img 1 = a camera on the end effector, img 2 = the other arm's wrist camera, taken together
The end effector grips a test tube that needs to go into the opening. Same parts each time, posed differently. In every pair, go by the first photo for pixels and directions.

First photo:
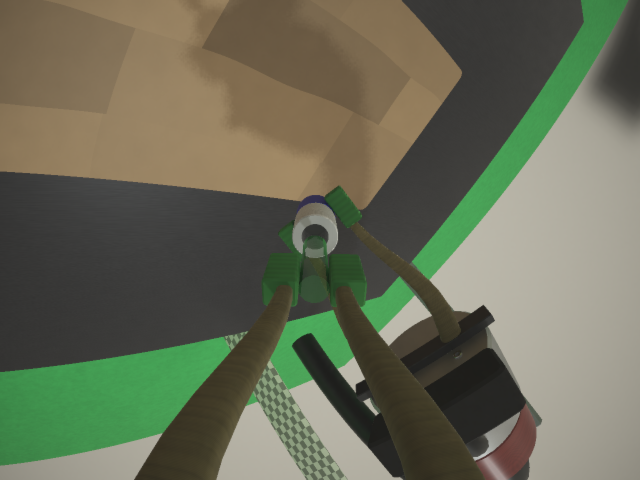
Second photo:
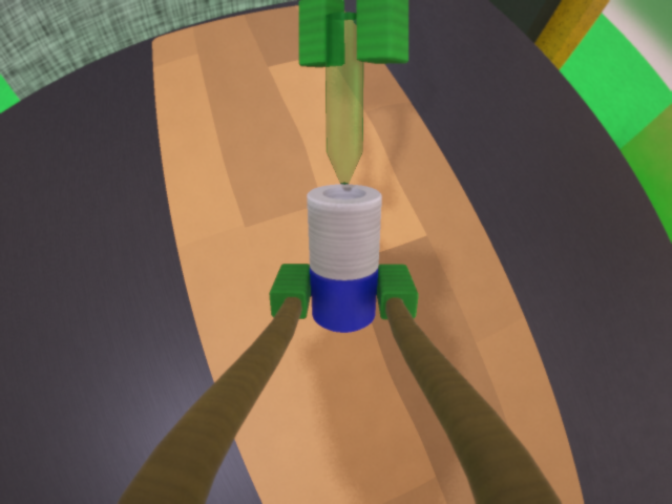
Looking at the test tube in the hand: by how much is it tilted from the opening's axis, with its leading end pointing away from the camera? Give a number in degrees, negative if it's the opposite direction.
0
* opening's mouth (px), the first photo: x=315, y=236

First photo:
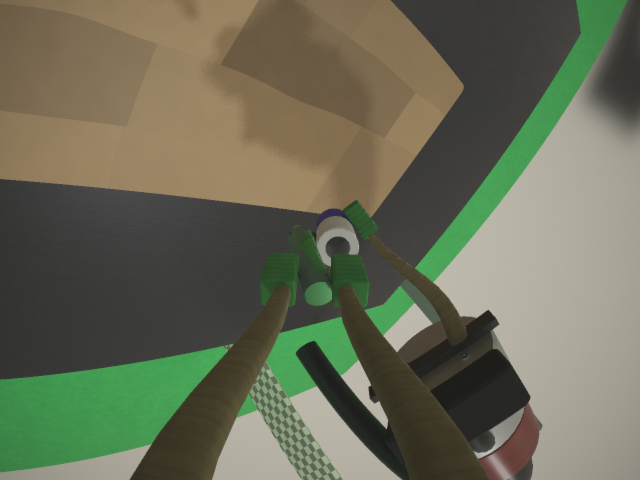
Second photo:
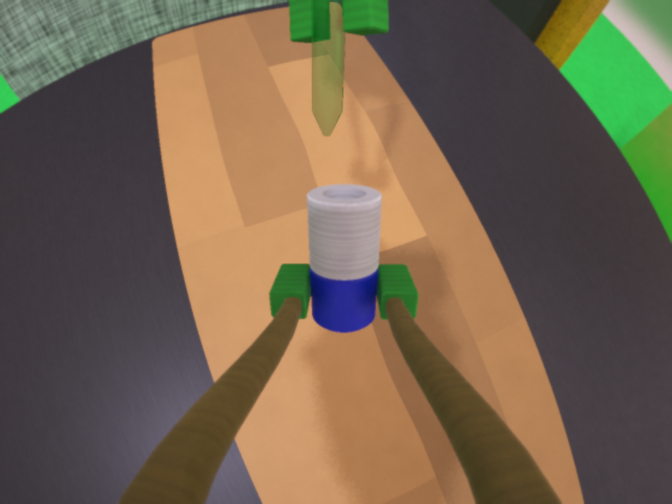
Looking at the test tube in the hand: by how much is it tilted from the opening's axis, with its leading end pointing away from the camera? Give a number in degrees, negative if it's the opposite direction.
-12
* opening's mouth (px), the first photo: x=337, y=248

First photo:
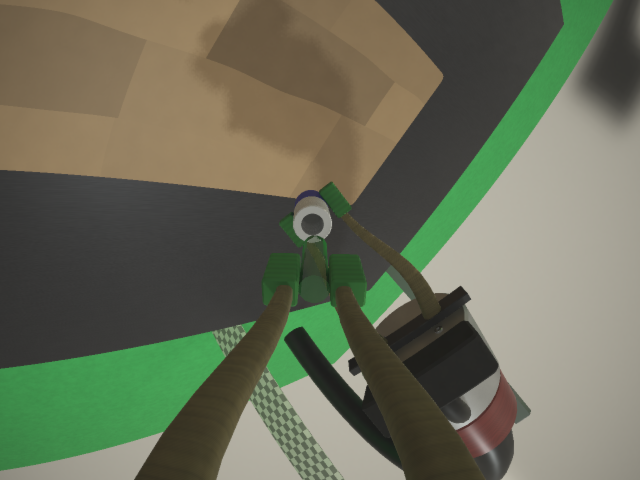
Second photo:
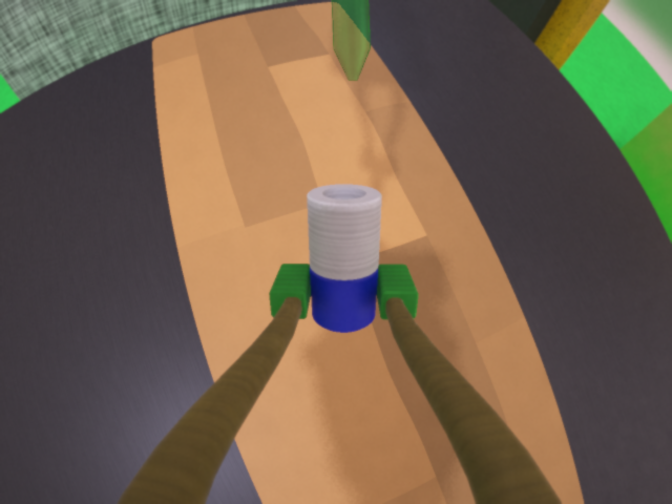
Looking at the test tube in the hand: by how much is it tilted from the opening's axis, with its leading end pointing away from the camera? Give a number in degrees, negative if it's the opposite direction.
0
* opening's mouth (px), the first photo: x=312, y=224

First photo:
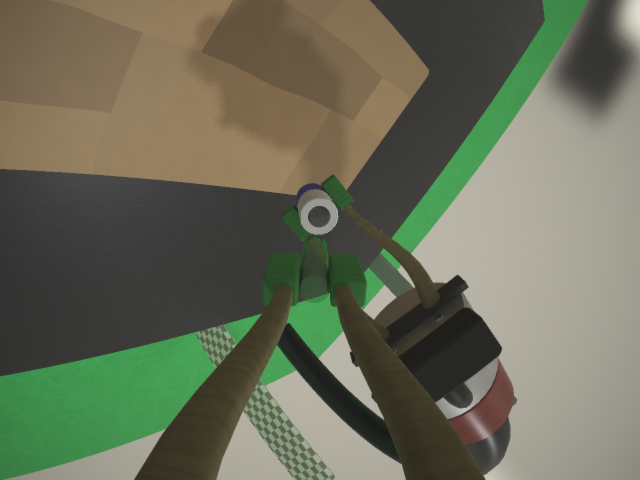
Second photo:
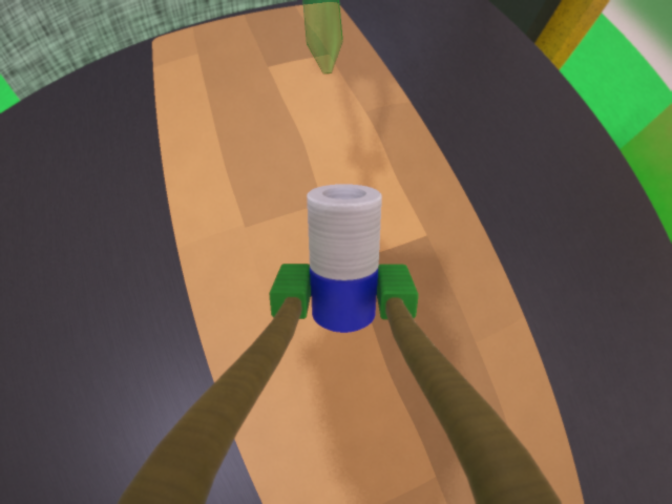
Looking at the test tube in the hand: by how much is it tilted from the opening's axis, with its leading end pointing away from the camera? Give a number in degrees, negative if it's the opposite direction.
3
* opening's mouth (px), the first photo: x=319, y=216

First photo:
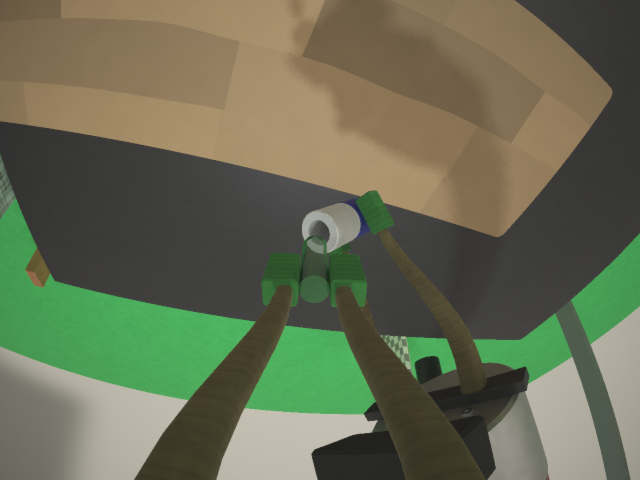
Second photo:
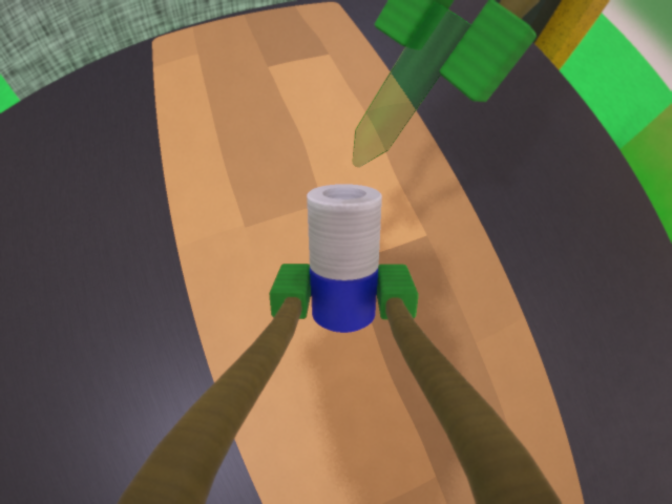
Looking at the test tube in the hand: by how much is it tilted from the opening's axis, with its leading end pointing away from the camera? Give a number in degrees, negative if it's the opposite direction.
31
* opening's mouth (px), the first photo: x=318, y=232

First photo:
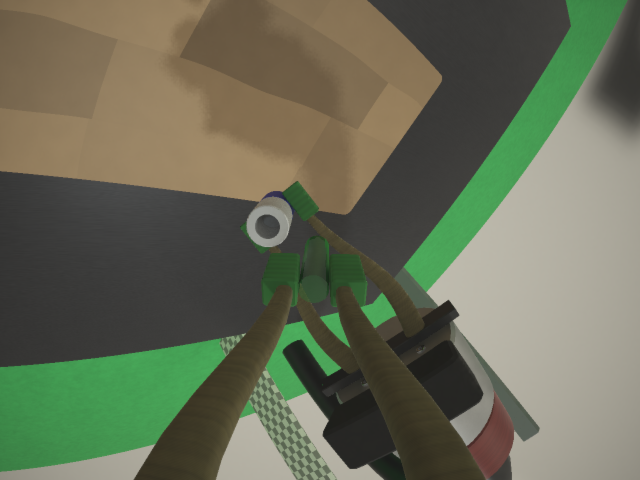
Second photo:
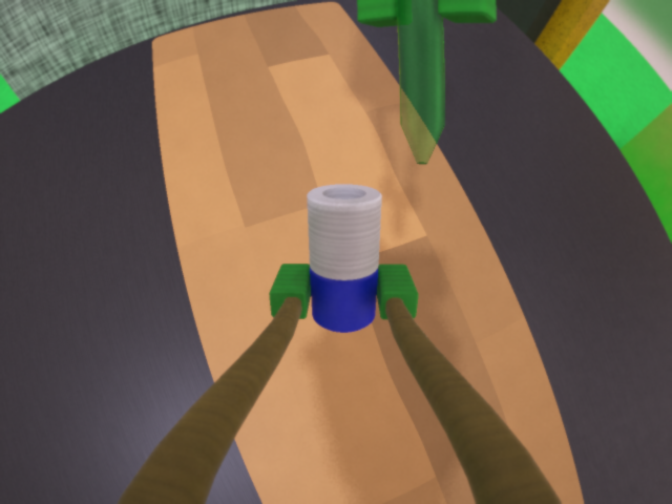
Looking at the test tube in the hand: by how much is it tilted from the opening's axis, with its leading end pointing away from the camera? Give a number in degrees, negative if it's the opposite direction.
-2
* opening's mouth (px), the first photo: x=267, y=226
